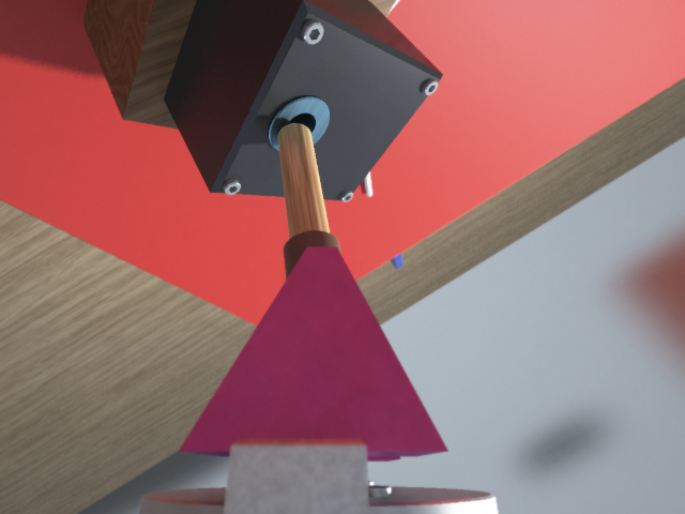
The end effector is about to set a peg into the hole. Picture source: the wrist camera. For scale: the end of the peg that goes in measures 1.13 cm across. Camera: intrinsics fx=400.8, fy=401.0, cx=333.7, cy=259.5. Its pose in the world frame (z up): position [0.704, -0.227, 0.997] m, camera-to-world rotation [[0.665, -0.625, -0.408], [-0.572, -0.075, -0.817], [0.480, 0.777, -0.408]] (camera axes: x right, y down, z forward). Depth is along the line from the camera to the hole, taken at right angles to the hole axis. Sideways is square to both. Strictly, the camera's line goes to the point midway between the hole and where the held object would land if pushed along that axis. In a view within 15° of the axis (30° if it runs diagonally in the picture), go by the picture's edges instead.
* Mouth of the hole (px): [300, 127]
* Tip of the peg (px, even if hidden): [294, 134]
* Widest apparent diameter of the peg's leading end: 26 px
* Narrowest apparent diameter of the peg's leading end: 21 px
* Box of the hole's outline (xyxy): [284, 113, 315, 141]
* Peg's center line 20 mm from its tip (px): [300, 176]
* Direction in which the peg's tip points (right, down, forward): [-0.15, -0.82, 0.55]
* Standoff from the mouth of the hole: 1.7 mm
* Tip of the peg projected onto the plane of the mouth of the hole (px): [292, 131]
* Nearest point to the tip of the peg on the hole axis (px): [302, 131]

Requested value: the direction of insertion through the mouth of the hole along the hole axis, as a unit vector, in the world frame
[0.00, 0.00, -1.00]

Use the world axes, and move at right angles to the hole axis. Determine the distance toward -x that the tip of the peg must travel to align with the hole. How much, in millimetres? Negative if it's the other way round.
-2.5

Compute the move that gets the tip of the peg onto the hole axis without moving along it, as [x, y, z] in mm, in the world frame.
[2.5, -1.9, 0.0]

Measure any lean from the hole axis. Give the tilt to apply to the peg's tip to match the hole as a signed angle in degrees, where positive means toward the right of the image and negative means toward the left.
-16°

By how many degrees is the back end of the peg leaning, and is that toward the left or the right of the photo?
16°, toward the left.

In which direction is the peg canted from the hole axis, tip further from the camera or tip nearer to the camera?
Further
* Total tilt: 21°
